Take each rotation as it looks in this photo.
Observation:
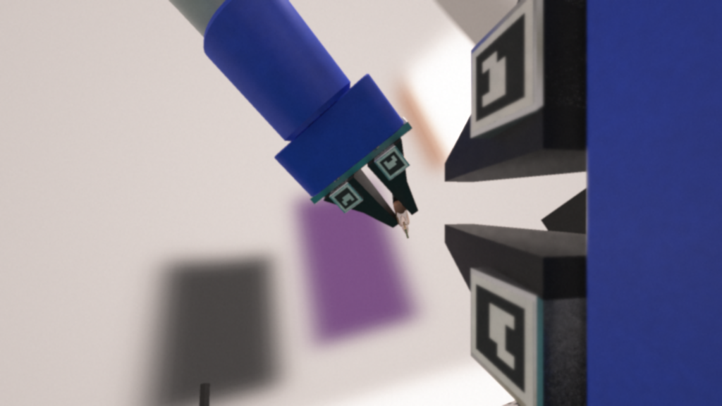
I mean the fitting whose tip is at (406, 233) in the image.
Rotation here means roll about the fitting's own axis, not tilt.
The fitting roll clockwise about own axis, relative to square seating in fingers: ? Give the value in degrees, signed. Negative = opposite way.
+21
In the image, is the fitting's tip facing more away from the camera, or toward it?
Toward
